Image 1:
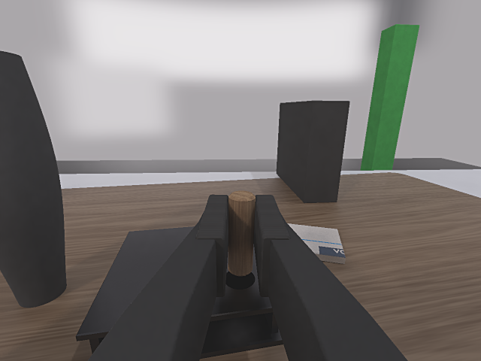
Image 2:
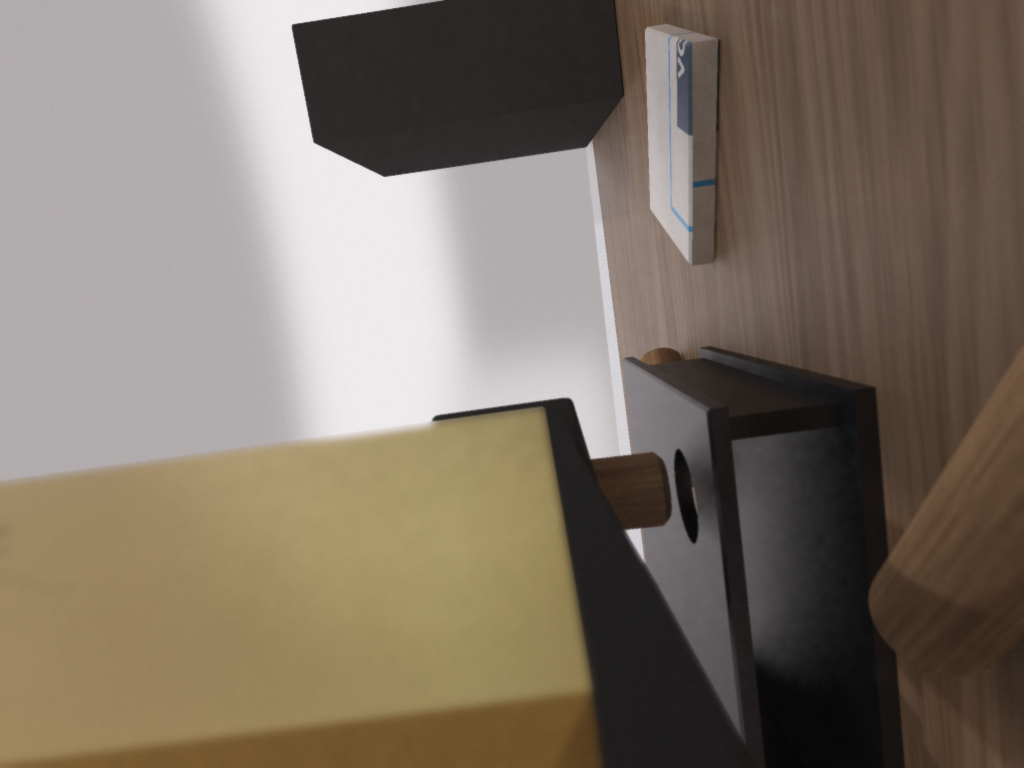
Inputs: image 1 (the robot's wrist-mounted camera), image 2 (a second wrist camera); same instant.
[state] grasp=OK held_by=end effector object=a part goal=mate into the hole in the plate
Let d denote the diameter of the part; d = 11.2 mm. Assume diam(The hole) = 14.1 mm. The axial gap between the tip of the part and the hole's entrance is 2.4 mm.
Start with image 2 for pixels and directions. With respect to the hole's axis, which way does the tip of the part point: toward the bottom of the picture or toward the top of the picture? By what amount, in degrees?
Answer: 1° down
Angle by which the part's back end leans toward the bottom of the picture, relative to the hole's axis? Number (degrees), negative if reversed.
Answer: -1
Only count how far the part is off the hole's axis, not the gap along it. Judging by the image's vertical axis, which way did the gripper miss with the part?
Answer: Up
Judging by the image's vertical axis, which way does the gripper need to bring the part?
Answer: Down
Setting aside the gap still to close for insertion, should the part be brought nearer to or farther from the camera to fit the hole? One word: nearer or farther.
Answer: nearer
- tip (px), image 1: [240, 270]
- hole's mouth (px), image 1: [239, 278]
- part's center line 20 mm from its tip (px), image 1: [241, 230]
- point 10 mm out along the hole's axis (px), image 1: [239, 258]
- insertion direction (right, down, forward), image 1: [-0.01, 0.96, 0.28]
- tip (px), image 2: [665, 487]
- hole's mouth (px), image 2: [685, 495]
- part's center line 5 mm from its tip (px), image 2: [632, 491]
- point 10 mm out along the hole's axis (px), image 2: [618, 504]
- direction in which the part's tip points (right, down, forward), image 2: [0.99, -0.12, -0.05]
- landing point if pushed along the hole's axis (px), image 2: [680, 485]
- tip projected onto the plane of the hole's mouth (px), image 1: [240, 274]
